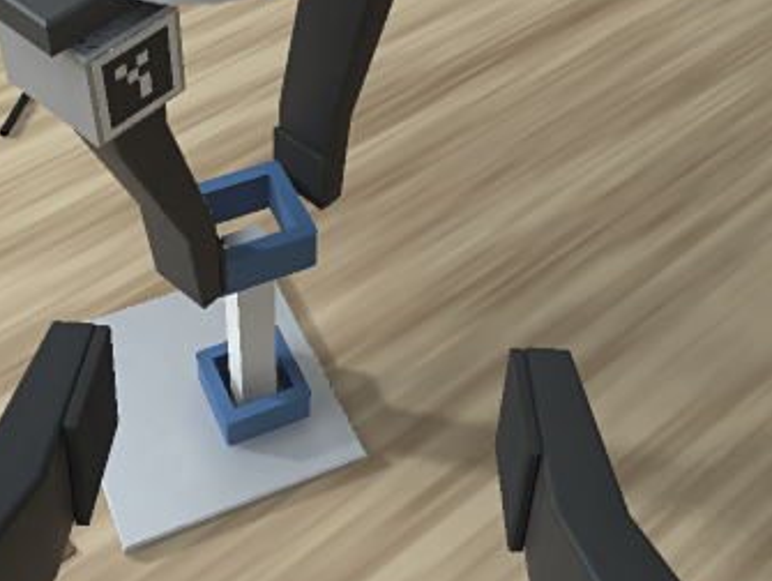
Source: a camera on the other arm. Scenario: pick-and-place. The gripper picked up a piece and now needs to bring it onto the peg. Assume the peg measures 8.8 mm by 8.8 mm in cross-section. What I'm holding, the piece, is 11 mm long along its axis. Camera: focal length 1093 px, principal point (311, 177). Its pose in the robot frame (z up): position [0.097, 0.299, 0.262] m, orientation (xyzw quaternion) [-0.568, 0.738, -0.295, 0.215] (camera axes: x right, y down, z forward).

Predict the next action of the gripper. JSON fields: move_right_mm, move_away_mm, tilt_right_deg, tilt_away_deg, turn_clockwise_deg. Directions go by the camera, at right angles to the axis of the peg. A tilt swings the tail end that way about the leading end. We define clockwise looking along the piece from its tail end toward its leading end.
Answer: {"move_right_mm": -0.3, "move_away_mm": 0.5, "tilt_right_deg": 0, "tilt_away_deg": 0, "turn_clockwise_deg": 0}
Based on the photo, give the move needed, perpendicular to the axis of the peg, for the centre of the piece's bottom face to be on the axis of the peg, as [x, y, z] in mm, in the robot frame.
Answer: [0.5, 0.2, 0.0]
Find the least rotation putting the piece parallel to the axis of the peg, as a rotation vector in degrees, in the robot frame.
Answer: [0, 0, 0]
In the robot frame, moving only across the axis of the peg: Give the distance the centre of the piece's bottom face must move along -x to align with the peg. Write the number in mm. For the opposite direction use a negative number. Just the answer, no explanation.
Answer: -0.5
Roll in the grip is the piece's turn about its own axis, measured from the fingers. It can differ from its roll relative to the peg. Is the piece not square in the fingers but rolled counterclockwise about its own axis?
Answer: No
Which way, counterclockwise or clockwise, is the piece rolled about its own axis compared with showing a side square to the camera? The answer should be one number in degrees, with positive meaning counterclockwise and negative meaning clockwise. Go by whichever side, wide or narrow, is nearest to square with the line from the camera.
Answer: 20
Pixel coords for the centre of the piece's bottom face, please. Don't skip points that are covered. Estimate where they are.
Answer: (249, 244)
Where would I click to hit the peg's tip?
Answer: (247, 244)
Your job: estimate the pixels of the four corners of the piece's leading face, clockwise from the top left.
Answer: (182, 223), (277, 193), (318, 265), (218, 299)
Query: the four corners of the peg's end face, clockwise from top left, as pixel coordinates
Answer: (220, 236), (259, 223), (274, 253), (235, 265)
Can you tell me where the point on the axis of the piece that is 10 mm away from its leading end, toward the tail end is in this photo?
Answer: (247, 213)
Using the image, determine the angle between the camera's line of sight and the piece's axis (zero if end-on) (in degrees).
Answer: 39°
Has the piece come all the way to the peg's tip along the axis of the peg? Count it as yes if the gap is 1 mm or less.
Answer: Yes
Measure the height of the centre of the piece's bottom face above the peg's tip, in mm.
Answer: 0.7 mm
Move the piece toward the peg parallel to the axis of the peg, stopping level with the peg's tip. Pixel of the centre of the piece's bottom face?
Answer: (249, 246)
